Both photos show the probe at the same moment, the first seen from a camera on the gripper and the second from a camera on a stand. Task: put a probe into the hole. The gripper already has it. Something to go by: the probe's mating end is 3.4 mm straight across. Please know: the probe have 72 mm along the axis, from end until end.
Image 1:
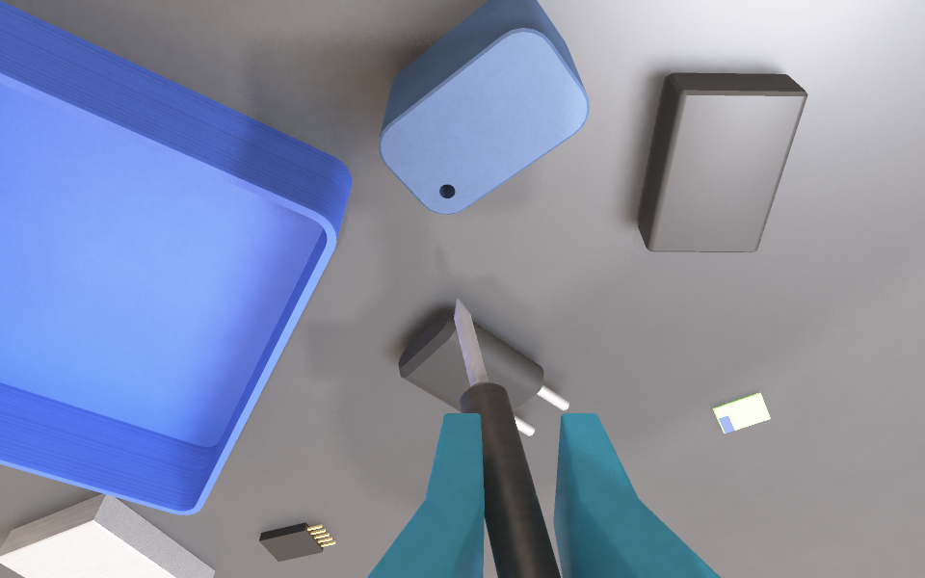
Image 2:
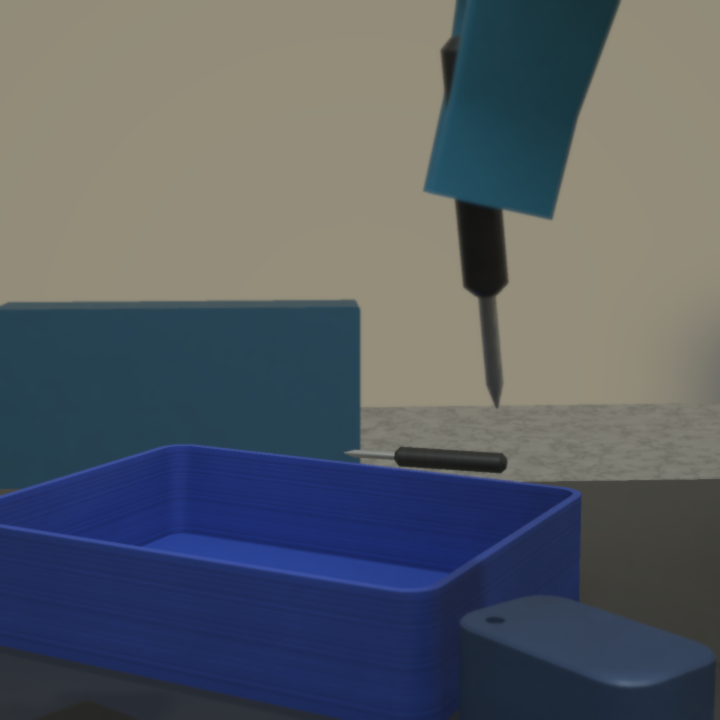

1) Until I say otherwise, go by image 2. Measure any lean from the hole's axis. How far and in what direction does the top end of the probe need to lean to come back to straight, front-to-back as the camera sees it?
11° away from the camera
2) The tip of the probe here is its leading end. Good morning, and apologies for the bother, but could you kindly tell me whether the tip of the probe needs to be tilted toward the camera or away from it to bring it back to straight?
Toward
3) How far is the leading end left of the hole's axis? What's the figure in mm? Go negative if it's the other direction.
0.2
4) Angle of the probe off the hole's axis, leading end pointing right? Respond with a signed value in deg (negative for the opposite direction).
5
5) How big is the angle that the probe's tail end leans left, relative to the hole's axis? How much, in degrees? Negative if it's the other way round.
5
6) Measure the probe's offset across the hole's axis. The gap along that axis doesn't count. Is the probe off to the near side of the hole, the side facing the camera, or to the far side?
near
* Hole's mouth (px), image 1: [447, 191]
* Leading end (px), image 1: [457, 299]
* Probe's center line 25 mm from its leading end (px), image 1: [483, 397]
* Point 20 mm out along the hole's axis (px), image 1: [445, 233]
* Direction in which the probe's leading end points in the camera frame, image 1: [-0.18, -0.68, 0.71]
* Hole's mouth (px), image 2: [495, 620]
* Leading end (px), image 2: [496, 407]
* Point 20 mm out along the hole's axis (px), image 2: [496, 524]
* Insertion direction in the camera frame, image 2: [0.00, 0.99, 0.14]
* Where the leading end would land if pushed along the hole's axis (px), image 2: [494, 625]
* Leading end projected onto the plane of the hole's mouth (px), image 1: [458, 193]
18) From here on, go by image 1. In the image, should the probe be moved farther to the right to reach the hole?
No
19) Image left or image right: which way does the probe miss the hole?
Image right
